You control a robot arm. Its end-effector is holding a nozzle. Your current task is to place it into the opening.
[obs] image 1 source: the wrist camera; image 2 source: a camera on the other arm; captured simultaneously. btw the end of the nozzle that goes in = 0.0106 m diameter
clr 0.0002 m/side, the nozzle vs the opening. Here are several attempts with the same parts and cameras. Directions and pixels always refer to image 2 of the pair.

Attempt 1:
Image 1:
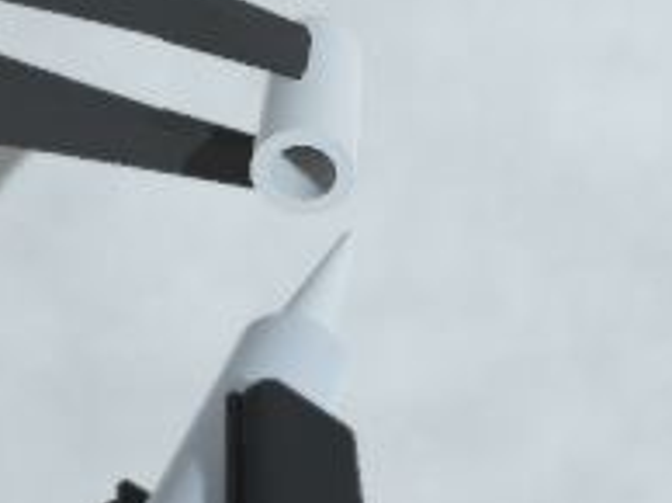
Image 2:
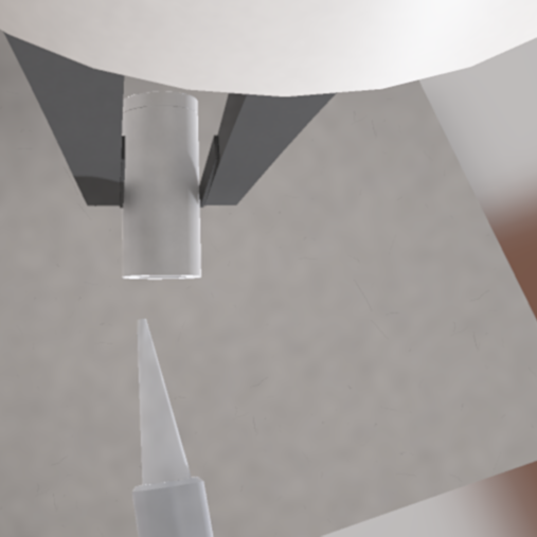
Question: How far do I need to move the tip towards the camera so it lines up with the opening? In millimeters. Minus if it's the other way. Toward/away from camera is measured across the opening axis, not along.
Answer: 8.4
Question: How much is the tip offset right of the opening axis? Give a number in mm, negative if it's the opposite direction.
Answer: -4.6
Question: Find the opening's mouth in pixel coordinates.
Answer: [161, 277]
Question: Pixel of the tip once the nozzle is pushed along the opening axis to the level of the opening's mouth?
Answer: [141, 278]
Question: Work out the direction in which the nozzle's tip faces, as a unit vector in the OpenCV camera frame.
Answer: [-0.14, -0.93, 0.33]

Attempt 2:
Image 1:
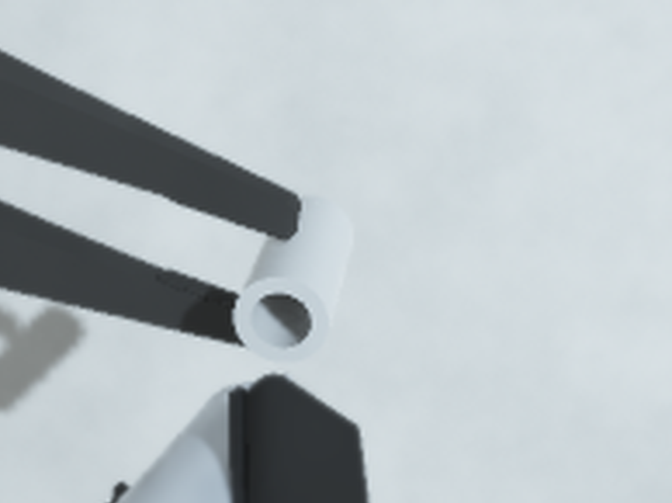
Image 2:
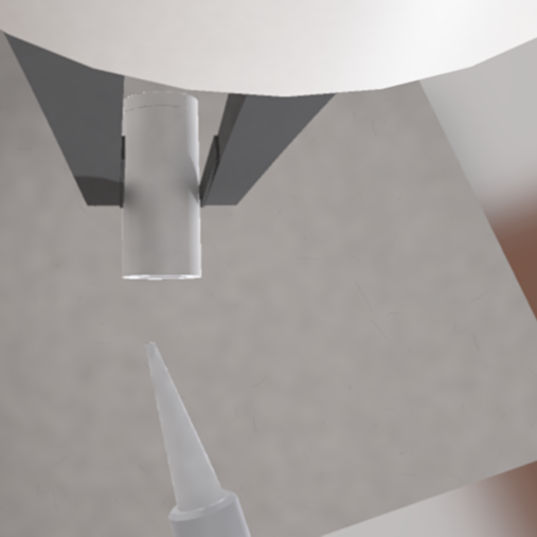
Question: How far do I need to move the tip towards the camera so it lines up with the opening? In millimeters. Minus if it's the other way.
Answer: 3.9
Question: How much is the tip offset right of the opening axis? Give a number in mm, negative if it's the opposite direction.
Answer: -2.8
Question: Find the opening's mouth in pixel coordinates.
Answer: [161, 277]
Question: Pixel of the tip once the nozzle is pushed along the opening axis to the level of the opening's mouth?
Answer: [148, 278]
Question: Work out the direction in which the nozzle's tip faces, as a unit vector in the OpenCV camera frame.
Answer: [-0.31, -0.94, 0.16]

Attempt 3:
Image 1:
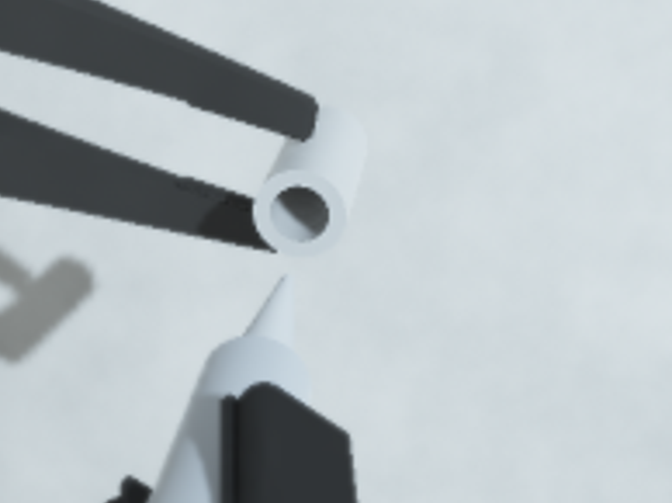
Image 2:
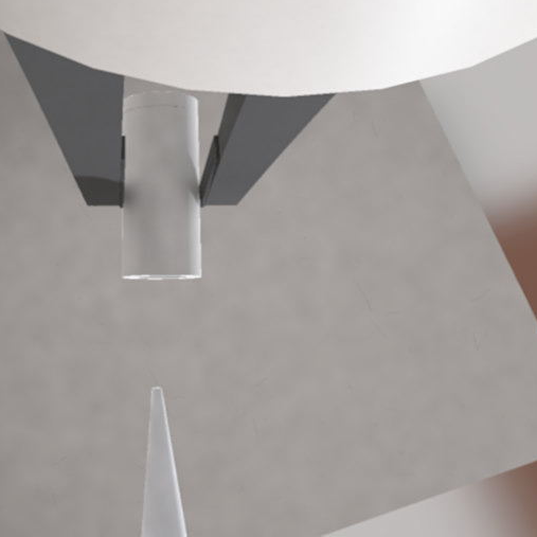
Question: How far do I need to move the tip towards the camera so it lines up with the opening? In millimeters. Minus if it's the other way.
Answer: 2.0
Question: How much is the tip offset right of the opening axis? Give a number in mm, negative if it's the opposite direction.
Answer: -1.4
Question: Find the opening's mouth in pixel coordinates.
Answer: [161, 277]
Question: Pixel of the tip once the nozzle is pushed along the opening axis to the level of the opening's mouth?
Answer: [155, 277]
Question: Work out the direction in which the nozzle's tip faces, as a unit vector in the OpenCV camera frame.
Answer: [-0.04, -0.99, 0.09]

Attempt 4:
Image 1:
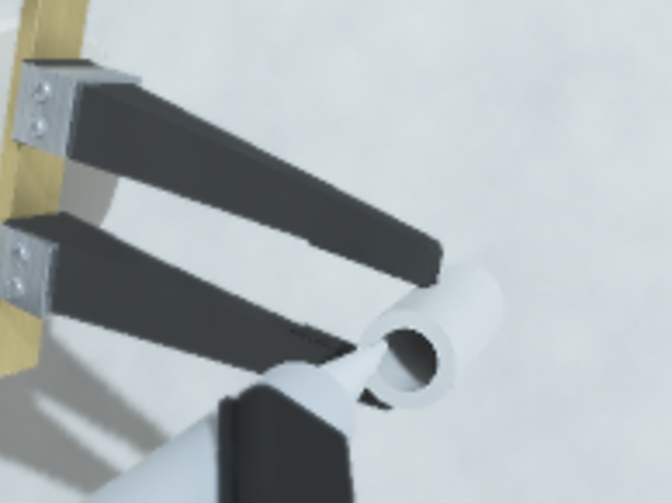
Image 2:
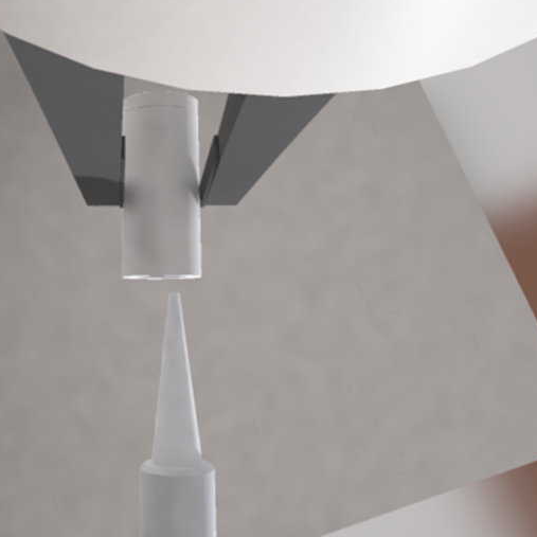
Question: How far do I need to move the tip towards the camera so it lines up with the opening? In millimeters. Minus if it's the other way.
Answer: -3.4
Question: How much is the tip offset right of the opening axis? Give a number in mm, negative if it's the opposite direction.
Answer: 2.6
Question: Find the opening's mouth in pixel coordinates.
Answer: [161, 277]
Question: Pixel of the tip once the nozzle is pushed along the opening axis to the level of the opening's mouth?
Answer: [173, 276]
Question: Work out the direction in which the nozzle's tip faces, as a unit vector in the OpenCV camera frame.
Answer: [-0.01, -0.99, 0.13]
